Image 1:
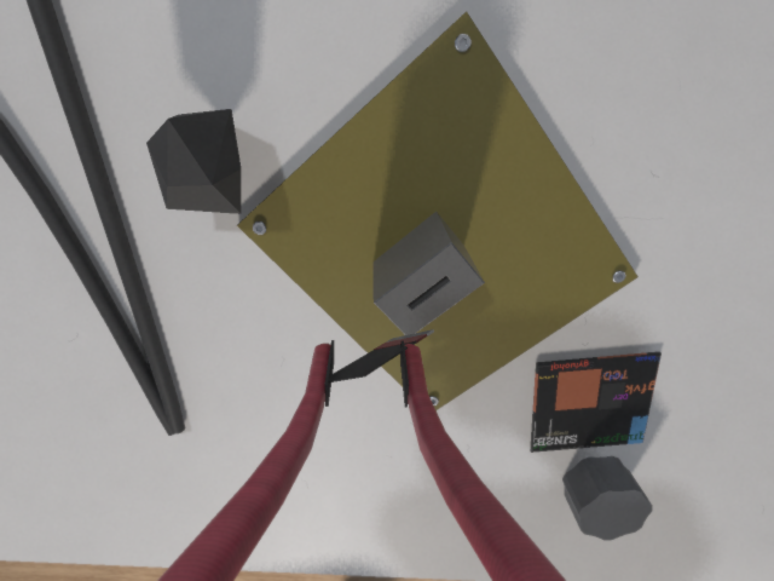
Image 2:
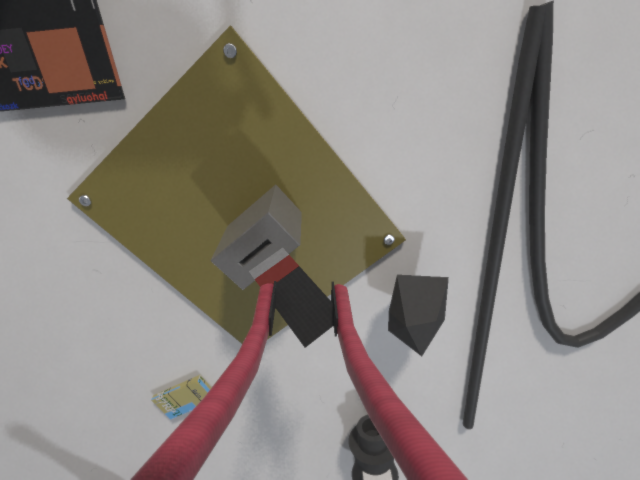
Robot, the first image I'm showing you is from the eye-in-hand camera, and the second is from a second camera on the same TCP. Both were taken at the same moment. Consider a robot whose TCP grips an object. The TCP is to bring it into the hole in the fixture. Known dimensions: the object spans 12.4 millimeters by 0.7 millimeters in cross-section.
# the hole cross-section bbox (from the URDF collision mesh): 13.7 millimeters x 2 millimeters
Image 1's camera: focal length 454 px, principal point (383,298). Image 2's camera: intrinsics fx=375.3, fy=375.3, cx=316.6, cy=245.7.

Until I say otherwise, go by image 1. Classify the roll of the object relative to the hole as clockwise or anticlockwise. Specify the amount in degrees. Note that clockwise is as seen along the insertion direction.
clockwise, 17°
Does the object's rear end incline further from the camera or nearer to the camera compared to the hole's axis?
nearer
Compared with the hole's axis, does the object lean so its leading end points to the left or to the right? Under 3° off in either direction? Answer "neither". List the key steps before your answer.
Leading end at (412,335)
30 mm back along its center line: (346,376)
If it were straight, that would be at (425,412)
The difference has a component of 69.7 px to the left
At about 5.01 px/mm, that's 69.7 / 5.01 = 13.9 mm
Its rear end leans asin(13.9 / 30) = 28° that way, so its leading end points to the right
=> right
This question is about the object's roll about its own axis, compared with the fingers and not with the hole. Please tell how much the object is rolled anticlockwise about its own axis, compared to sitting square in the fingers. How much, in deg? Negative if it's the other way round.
22
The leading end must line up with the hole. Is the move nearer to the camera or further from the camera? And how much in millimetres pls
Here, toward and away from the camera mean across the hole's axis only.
nearer, 3.7 mm
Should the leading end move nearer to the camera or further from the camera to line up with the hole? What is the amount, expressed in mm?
nearer, 3.7 mm
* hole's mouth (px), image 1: (428,293)
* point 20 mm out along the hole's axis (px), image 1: (438,328)
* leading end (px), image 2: (266,259)
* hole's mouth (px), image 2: (254,253)
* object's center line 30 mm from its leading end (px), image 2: (320,325)
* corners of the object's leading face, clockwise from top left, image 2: (248,271), (282,247), (283,248), (249,272)
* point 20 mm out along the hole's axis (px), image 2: (246,284)
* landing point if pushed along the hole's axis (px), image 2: (270,239)
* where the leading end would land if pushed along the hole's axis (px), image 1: (408,309)
